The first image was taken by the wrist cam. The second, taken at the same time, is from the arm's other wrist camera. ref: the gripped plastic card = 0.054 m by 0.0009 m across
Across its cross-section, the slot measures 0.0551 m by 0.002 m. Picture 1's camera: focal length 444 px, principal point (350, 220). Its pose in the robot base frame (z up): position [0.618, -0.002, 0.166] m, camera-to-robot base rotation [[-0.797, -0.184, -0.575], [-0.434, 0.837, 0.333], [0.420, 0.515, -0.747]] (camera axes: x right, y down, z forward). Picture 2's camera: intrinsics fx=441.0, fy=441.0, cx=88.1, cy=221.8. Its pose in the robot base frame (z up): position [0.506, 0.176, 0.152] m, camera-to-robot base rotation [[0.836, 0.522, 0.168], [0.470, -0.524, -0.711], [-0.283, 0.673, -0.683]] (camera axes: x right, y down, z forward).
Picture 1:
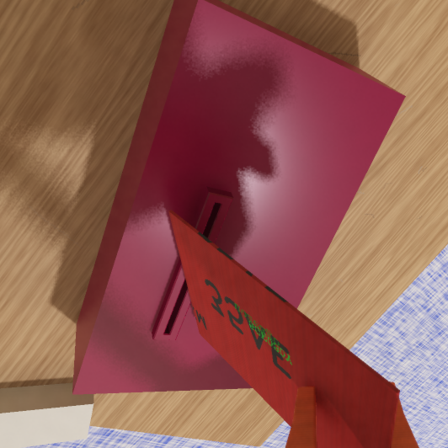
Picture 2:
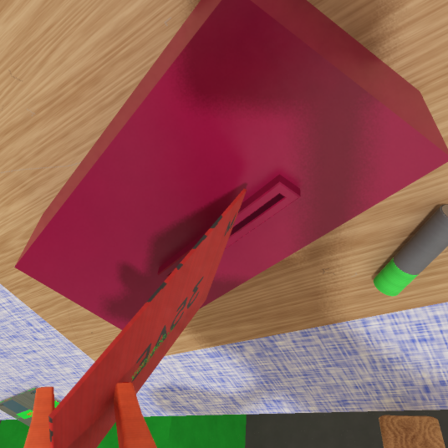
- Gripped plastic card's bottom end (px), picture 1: (186, 277)
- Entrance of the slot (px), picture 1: (191, 273)
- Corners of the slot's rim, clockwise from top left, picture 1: (214, 204), (221, 205), (170, 333), (164, 333)
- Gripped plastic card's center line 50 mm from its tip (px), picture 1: (284, 368)
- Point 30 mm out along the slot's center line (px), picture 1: (206, 336)
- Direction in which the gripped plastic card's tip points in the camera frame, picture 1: [-0.73, -0.41, 0.55]
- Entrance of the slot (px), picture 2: (218, 241)
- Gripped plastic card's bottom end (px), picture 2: (222, 250)
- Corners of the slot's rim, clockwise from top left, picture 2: (168, 275), (278, 194), (283, 198), (172, 277)
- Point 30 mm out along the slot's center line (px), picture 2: (210, 313)
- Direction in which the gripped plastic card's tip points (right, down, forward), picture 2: [0.62, -0.53, 0.58]
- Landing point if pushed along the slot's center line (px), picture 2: (223, 244)
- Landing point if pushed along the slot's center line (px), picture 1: (185, 272)
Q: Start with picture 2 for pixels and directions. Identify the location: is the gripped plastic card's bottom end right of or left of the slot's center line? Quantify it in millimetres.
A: Right, 1.6 mm
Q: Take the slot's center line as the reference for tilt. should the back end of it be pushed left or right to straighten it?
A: right
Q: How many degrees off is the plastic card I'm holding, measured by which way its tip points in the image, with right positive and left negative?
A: 21°
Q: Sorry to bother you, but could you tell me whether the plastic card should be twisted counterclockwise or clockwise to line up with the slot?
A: Clockwise
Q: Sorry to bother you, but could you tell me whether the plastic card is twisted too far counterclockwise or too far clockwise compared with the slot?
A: Counterclockwise
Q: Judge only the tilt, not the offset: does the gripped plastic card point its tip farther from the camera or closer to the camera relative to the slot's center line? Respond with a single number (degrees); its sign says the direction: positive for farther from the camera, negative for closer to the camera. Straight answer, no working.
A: 5
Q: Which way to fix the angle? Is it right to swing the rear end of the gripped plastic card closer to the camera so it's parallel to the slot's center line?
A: No
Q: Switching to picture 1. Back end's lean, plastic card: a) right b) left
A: a
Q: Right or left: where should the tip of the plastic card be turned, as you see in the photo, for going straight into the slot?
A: right
